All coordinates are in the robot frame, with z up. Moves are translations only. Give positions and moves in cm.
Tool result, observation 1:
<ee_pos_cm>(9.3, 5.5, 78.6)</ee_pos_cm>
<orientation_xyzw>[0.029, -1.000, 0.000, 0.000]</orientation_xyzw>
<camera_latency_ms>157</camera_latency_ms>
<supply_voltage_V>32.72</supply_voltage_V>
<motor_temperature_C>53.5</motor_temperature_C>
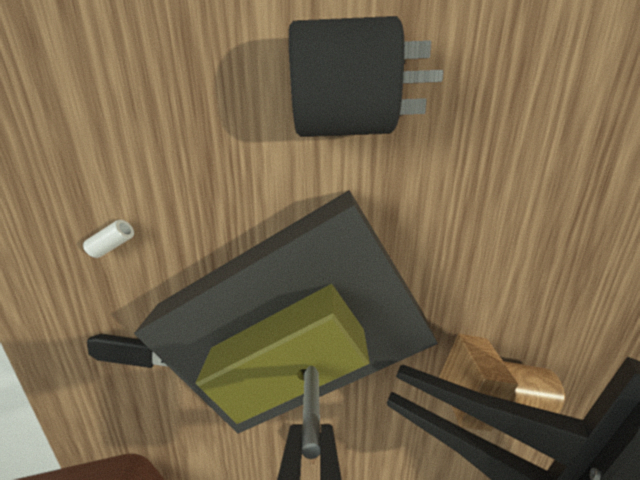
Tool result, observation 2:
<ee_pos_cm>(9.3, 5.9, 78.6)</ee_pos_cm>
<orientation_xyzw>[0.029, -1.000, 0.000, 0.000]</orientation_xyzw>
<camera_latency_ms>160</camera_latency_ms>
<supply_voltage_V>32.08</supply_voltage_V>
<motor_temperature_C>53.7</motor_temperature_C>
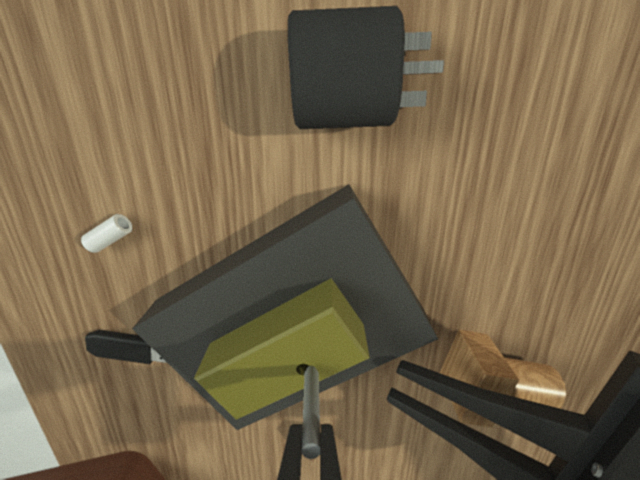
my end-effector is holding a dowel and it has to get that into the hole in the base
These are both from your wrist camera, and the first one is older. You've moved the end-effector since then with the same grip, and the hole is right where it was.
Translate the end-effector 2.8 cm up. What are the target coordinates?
(9.3, 5.9, 81.4)
